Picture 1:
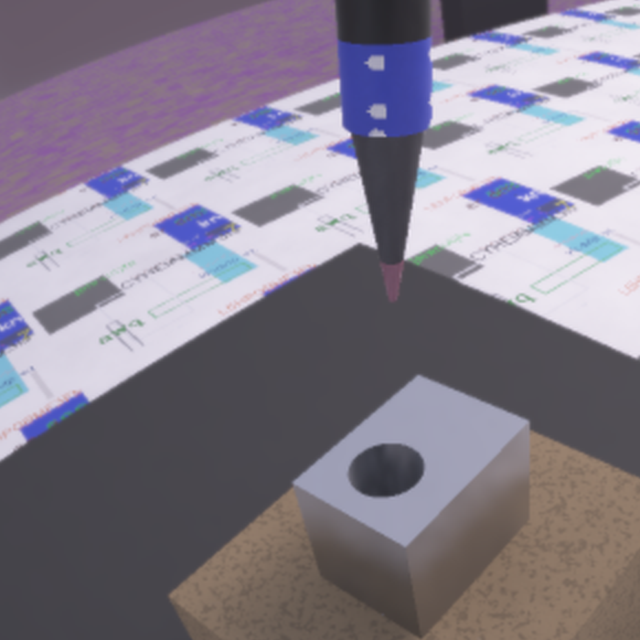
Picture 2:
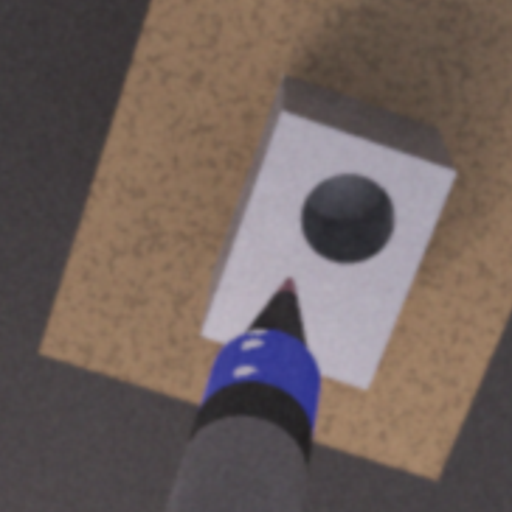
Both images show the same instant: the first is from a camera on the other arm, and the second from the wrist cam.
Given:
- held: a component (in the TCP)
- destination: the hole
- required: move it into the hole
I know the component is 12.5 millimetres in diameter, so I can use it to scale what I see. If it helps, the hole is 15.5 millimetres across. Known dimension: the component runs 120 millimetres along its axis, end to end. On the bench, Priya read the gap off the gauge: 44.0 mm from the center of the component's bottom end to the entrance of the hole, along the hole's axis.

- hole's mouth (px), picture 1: (386, 469)
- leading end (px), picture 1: (393, 299)
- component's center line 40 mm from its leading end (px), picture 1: (384, 47)
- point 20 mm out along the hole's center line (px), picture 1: (371, 391)
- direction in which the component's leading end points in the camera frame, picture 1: [0.04, 0.74, 0.68]
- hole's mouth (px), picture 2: (347, 219)
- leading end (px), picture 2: (289, 281)
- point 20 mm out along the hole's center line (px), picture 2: (352, 258)
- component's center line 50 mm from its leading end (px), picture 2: (243, 473)
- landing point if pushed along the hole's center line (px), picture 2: (291, 190)
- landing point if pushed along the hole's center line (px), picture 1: (421, 494)
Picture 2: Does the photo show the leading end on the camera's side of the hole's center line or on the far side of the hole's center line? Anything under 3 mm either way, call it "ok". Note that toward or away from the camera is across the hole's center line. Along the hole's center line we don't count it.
camera's side
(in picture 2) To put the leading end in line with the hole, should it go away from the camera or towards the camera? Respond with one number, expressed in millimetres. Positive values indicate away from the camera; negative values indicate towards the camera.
+5.5
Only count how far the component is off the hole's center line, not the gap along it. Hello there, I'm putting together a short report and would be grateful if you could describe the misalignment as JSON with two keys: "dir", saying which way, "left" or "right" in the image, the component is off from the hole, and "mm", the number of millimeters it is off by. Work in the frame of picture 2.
{"dir": "left", "mm": 8.9}
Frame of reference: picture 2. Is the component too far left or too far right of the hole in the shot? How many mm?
Left, 8.9 mm
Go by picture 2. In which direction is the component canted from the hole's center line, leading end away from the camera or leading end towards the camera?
towards
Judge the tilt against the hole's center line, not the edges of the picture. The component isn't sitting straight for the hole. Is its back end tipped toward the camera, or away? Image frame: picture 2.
Away
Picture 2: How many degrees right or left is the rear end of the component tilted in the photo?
5.2° left.
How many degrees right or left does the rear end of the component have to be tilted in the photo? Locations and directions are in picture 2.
5.2° right.
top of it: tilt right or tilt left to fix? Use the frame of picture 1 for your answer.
left
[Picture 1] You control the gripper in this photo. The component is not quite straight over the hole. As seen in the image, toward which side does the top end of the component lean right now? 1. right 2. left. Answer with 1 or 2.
1
